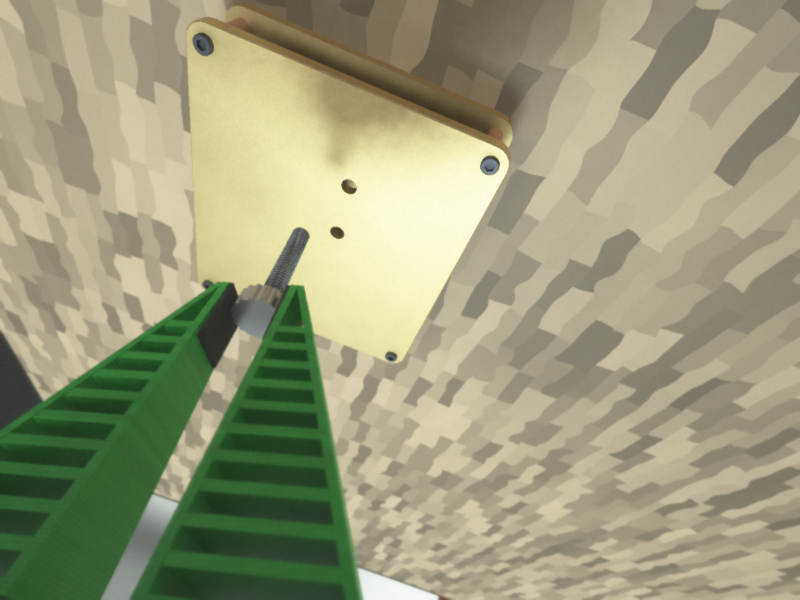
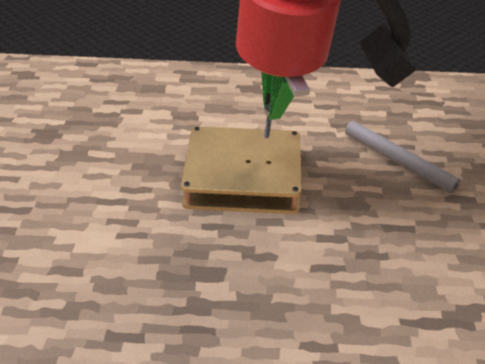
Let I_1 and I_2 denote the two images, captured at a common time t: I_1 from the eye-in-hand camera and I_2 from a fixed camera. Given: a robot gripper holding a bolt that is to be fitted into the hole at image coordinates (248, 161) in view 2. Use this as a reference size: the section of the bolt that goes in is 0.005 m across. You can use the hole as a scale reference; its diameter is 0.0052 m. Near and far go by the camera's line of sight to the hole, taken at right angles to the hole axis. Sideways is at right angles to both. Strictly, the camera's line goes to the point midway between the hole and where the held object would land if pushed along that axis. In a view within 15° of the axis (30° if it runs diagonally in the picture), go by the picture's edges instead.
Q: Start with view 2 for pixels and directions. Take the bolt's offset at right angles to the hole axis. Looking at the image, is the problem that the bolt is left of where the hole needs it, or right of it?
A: It's right of it.

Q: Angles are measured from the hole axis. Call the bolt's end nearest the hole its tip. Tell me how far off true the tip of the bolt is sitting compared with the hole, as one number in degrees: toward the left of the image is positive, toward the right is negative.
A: 4°

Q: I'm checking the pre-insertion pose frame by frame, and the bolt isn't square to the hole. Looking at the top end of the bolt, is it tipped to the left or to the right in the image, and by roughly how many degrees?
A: To the right, about 4°

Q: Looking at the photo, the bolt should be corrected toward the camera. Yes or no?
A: Yes

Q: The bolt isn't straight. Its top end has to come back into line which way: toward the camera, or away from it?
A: away

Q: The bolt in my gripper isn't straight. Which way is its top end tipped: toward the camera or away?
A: Toward the camera.
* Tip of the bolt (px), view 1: (301,234)
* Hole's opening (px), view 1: (337,232)
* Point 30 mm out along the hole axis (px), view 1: (303,289)
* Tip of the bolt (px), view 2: (266,136)
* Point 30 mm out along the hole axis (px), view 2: (248,135)
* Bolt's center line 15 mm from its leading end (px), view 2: (268,124)
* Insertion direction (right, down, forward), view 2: [-0.02, 0.75, 0.66]
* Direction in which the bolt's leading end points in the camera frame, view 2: [-0.09, 0.67, 0.74]
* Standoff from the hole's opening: 25 mm
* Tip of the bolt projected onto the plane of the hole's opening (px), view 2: (265,159)
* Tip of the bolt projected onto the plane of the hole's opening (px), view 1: (332,189)
